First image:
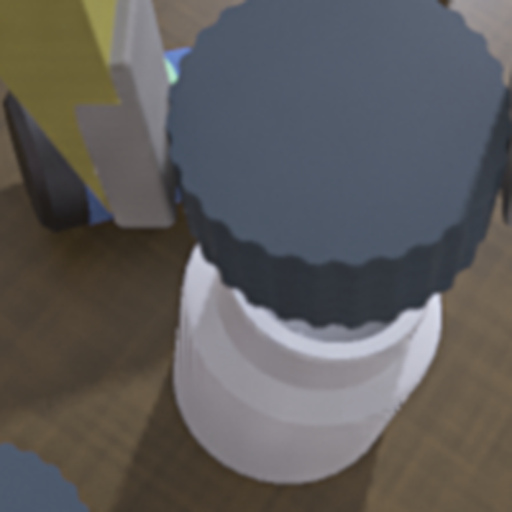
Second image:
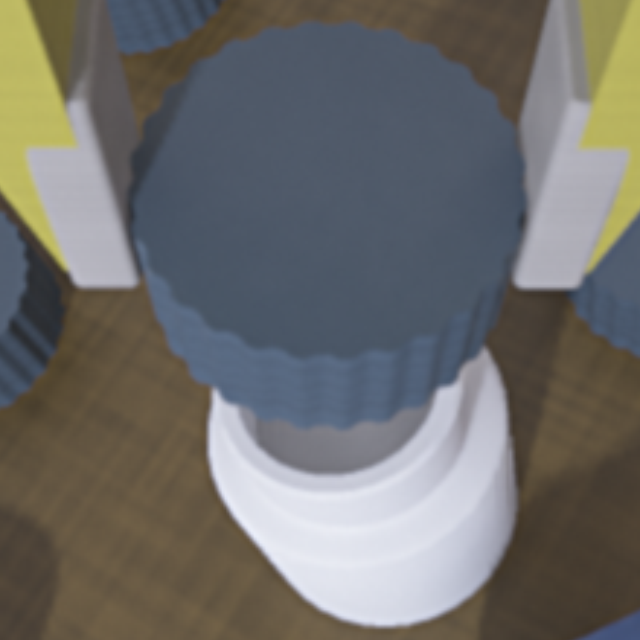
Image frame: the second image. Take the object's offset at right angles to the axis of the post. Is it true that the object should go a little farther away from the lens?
No
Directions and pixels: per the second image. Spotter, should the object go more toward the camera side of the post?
Yes
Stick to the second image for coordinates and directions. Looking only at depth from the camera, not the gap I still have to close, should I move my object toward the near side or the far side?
Toward the near side.
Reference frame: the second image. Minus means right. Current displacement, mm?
-4.3 mm
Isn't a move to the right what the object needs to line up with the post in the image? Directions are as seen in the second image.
No
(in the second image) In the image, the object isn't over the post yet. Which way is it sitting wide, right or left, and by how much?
Right, 4.3 mm
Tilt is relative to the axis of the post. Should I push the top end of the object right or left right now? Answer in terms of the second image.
Left
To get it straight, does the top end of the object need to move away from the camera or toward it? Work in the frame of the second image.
Away
